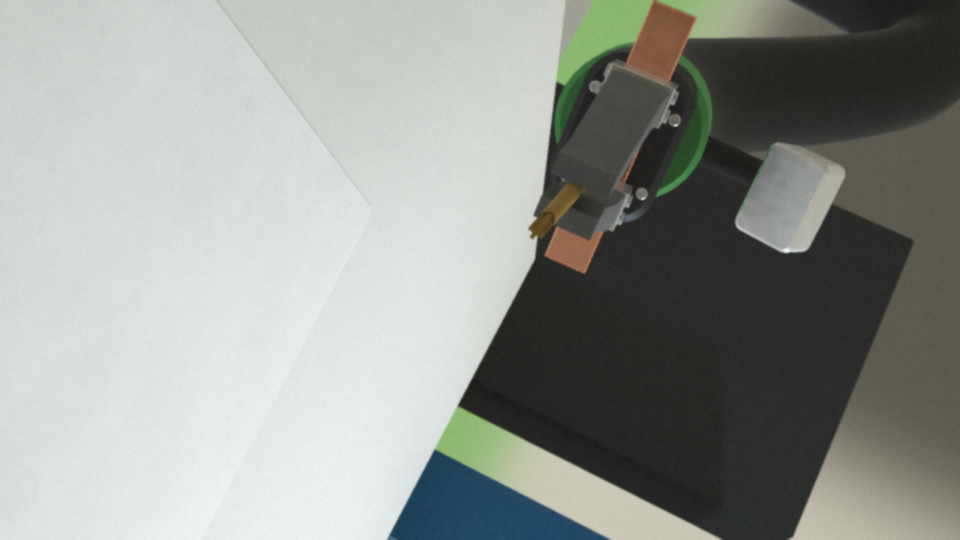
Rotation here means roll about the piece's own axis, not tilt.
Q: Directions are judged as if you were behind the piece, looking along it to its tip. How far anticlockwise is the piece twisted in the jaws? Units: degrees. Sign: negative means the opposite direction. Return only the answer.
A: 12.9

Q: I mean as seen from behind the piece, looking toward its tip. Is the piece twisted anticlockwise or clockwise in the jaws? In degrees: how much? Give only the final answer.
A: Anticlockwise, 12.9°

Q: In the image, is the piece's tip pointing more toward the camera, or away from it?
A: Toward

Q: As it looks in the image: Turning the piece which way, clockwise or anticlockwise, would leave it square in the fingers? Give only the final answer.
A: Anticlockwise
